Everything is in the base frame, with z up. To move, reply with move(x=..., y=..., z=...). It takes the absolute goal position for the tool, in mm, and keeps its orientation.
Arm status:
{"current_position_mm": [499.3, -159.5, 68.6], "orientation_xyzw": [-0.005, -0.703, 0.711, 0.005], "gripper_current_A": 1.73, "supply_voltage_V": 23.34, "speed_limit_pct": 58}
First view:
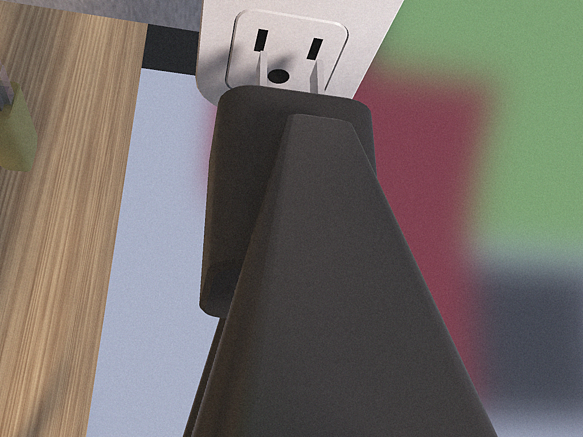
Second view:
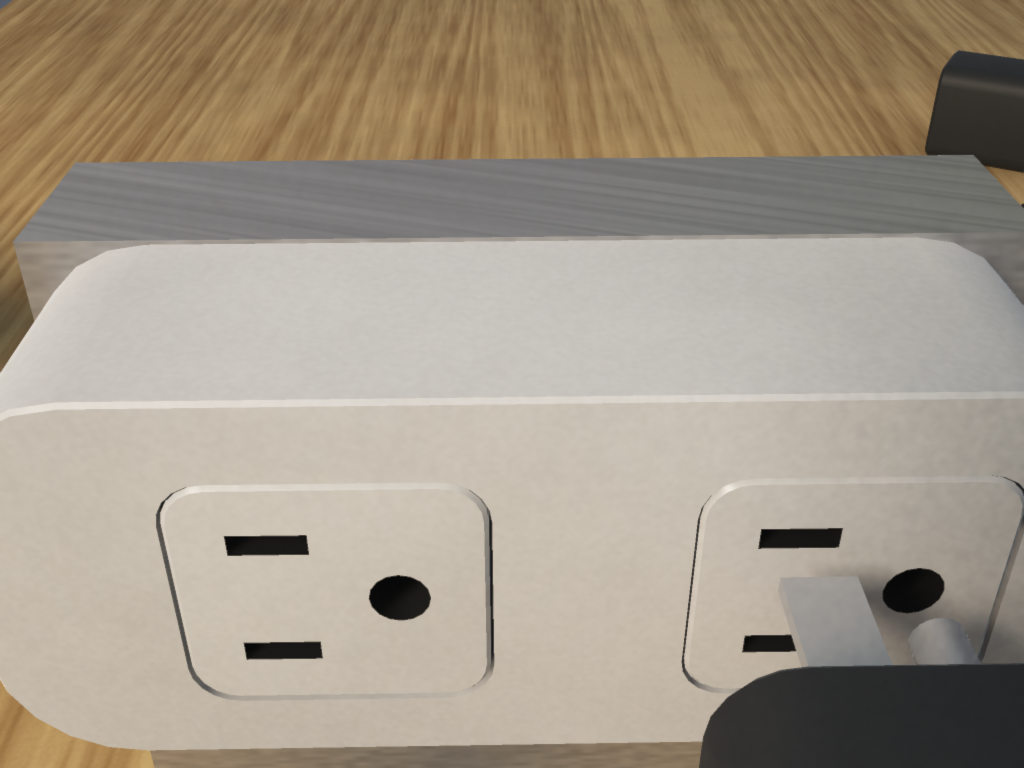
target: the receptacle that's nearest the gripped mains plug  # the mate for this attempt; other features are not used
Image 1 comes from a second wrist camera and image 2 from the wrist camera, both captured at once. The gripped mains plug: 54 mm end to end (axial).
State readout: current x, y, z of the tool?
[499.3, -159.5, 68.6]
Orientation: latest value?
[-0.005, -0.703, 0.711, 0.005]
